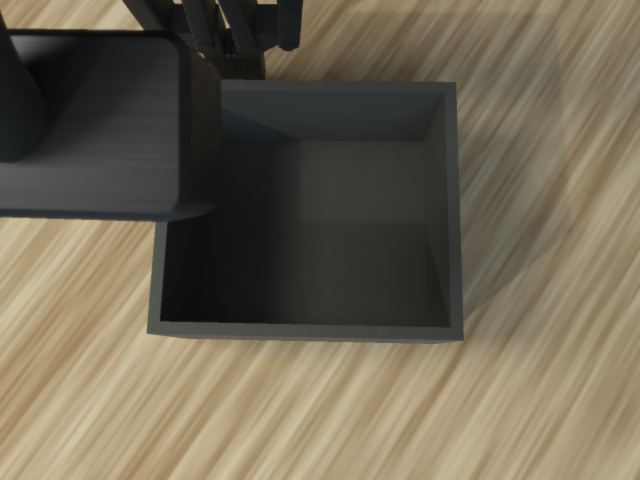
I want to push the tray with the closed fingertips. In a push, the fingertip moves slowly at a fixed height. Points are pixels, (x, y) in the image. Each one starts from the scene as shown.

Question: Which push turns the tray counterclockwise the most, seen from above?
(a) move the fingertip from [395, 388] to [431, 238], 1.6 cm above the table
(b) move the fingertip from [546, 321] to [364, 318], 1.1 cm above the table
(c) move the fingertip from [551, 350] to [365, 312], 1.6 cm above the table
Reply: (a)
